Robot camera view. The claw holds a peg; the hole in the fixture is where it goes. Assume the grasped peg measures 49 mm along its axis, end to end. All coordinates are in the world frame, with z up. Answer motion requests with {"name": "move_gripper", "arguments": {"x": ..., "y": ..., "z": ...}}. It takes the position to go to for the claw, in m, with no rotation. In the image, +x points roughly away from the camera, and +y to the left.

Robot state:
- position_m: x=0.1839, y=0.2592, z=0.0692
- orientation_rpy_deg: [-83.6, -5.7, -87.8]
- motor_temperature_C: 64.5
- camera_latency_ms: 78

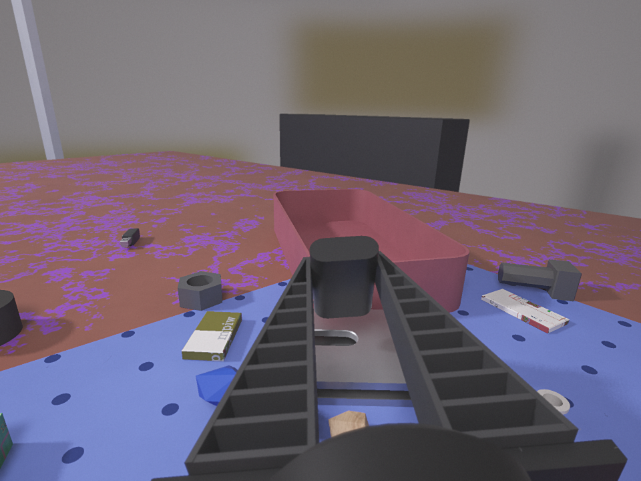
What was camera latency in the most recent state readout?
78 ms
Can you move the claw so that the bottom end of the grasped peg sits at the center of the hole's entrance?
{"name": "move_gripper", "arguments": {"x": 0.1920, "y": 0.2653, "z": 0.0424}}
